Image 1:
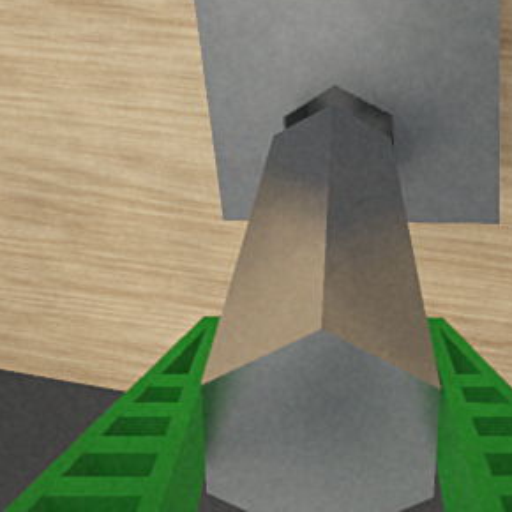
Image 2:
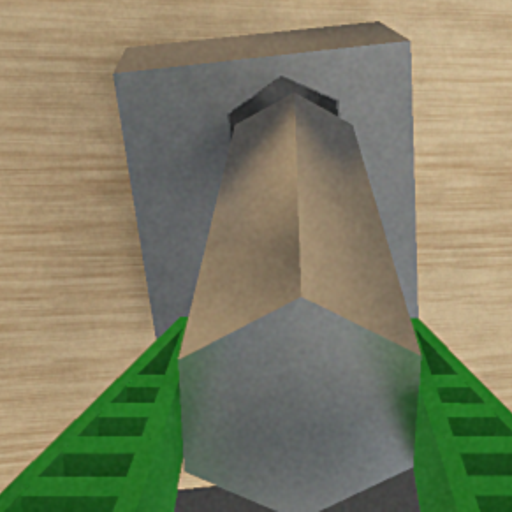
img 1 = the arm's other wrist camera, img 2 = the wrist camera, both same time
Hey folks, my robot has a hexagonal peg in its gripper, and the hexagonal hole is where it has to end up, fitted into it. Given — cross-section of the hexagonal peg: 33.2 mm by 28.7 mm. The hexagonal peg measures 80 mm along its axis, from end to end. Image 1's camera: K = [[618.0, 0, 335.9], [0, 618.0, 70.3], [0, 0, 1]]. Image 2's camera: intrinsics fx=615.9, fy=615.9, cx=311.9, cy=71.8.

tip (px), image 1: [331, 167]
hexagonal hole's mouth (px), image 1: [339, 146]
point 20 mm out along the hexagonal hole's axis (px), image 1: [327, 179]
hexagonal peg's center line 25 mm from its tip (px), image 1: [329, 218]
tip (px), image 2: [293, 156]
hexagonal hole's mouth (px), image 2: [286, 137]
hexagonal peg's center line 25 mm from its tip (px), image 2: [295, 203]
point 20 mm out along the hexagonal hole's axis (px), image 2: [297, 166]
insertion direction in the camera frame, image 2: [-0.18, -0.25, 0.95]
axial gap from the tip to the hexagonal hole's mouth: 13.7 mm
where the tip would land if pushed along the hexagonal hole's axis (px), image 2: [286, 137]
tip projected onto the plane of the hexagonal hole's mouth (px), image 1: [339, 146]
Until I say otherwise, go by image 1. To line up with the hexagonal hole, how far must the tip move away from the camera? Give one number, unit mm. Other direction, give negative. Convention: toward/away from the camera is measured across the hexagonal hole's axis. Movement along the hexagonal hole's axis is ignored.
0.0
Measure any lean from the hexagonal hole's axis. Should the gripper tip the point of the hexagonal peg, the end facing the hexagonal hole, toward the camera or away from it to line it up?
Toward the camera
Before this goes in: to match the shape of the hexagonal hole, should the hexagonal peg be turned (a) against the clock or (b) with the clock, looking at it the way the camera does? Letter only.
a
